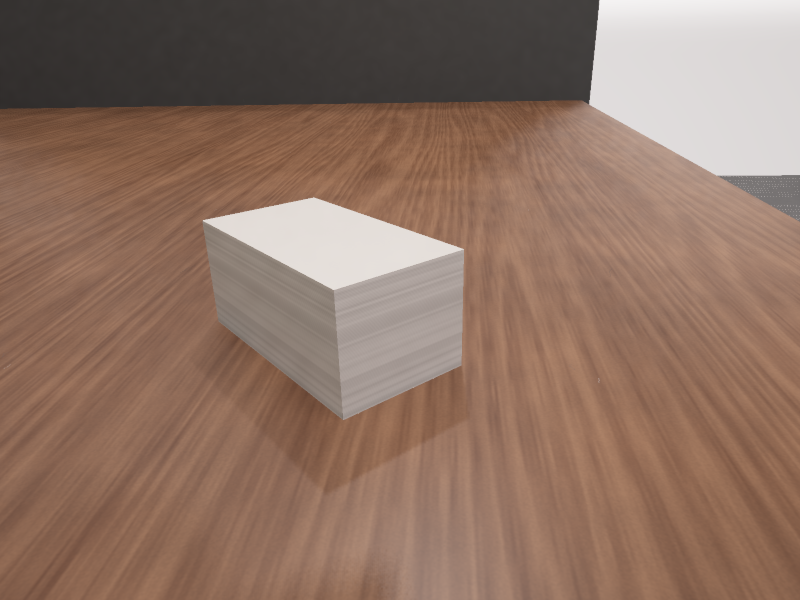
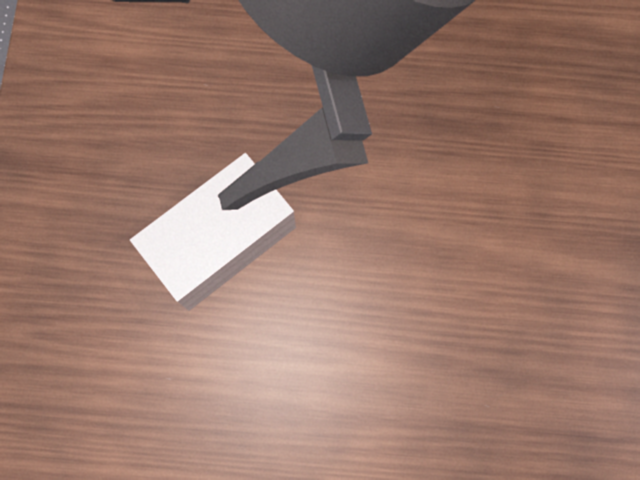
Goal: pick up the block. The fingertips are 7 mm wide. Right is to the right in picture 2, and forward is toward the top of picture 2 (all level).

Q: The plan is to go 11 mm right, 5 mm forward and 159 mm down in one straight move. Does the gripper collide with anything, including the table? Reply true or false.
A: false
